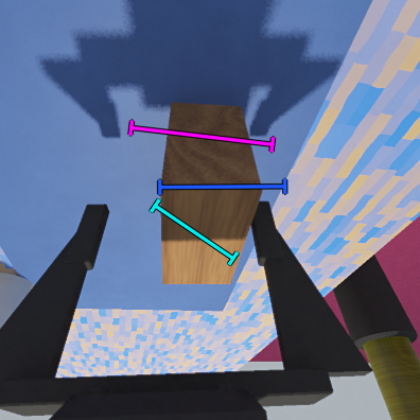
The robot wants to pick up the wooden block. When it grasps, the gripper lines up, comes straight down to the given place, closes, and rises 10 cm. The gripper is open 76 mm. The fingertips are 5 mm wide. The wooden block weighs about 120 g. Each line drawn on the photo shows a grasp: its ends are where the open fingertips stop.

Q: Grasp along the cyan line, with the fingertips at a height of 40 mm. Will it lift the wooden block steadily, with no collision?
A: No
